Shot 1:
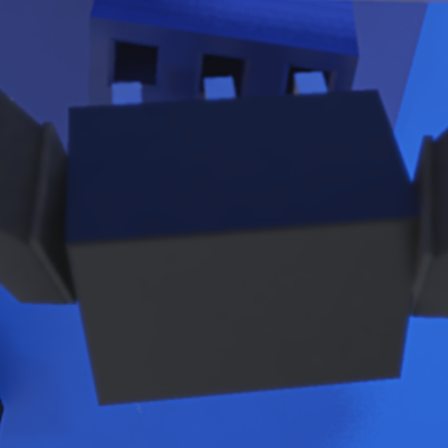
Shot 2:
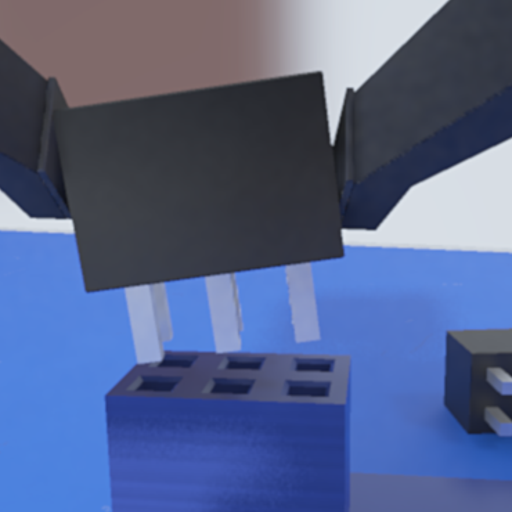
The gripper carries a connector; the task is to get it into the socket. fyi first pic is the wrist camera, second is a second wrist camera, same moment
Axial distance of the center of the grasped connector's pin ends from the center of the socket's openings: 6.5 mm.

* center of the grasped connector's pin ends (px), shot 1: [220, 129]
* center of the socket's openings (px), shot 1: [217, 116]
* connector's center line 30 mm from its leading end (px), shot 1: [243, 272]
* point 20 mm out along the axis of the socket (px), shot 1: [212, 199]
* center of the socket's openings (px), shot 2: [236, 373]
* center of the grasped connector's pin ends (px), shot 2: [230, 338]
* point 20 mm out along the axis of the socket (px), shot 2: [233, 253]
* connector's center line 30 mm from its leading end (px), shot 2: [202, 149]
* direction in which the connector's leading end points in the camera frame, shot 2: [0.14, 0.97, 0.19]
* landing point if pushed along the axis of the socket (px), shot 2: [231, 377]
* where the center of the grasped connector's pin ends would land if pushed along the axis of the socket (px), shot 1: [221, 104]
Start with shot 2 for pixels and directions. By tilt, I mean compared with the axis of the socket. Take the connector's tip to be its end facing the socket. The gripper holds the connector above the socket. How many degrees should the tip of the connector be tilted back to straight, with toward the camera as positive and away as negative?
-2°
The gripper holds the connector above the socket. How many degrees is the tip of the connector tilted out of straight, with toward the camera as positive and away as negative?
+2°
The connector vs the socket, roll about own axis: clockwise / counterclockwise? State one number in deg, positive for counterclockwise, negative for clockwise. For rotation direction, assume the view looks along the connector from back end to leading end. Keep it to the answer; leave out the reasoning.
8
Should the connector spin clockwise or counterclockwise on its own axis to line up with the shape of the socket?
clockwise
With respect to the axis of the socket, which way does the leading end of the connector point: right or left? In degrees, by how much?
right, 7°
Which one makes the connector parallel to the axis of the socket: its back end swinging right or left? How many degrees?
right, 7°
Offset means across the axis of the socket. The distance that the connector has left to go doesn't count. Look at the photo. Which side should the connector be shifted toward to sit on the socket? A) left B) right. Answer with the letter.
B
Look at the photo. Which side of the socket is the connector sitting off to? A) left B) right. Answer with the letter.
A
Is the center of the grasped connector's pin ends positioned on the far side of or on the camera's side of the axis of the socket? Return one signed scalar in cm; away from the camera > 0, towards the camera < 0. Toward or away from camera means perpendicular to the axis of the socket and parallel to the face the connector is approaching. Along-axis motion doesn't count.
-0.19
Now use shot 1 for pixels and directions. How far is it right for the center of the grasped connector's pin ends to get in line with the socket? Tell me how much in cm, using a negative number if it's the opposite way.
-0.05
